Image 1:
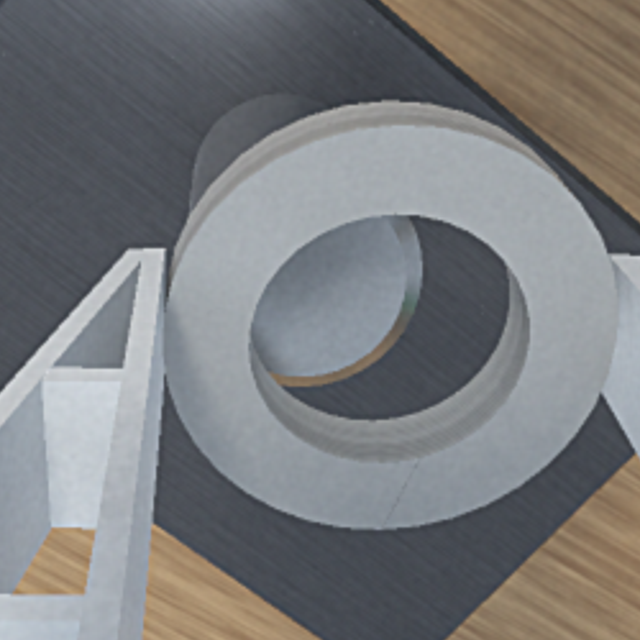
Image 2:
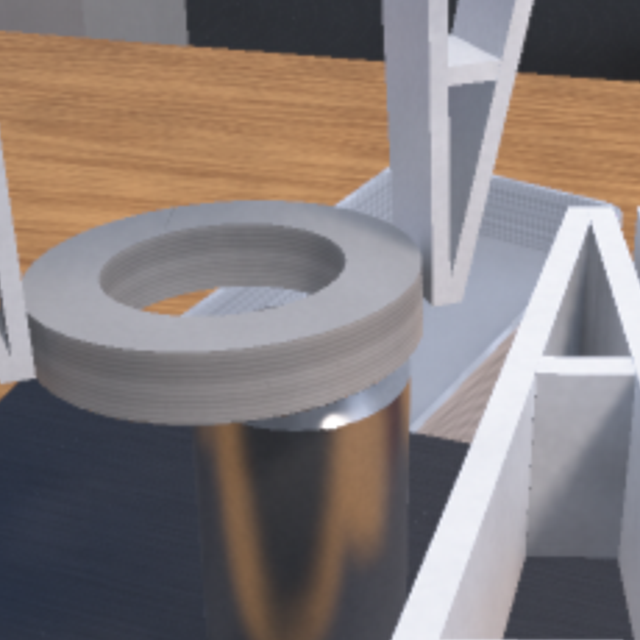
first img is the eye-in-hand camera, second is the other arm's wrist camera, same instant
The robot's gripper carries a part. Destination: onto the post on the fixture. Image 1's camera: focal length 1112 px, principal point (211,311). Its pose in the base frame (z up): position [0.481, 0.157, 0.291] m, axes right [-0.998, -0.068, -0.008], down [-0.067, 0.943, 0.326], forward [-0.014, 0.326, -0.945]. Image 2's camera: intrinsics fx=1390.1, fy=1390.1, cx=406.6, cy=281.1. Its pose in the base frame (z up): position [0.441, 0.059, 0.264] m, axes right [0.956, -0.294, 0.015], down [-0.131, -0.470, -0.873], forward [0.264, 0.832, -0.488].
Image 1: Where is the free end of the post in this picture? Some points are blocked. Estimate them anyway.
(303,281)
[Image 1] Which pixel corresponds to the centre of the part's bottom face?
(378,308)
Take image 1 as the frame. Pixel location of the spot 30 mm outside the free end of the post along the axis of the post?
(329,395)
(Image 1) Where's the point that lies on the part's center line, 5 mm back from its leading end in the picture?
(384,330)
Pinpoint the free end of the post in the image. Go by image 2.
(299,351)
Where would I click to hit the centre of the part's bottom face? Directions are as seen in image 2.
(229,333)
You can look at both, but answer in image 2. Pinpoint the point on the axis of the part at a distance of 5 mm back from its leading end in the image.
(225,292)
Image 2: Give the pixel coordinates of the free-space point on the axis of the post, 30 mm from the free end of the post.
(292,106)
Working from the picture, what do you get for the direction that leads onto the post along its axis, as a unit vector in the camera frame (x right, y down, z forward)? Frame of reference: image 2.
[-0.02, 0.87, 0.49]
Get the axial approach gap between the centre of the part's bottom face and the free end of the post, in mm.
2.8 mm
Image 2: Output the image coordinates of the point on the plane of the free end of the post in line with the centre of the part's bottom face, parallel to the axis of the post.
(230,354)
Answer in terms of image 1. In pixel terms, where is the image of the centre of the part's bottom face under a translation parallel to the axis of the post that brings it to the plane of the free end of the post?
(374,299)
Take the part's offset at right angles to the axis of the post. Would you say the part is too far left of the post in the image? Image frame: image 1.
No
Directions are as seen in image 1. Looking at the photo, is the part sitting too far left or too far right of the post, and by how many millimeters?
Too far right, 6.5 mm
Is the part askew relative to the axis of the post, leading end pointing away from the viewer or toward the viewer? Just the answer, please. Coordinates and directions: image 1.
toward
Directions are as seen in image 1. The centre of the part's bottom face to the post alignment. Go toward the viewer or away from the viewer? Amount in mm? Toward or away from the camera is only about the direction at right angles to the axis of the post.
toward, 4.3 mm
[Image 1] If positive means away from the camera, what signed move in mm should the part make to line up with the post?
-4.3 mm
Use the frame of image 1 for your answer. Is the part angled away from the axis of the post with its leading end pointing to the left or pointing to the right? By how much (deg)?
right, 2.2°
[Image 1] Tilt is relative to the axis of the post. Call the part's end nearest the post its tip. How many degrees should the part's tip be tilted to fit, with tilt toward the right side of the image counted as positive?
-2.2°
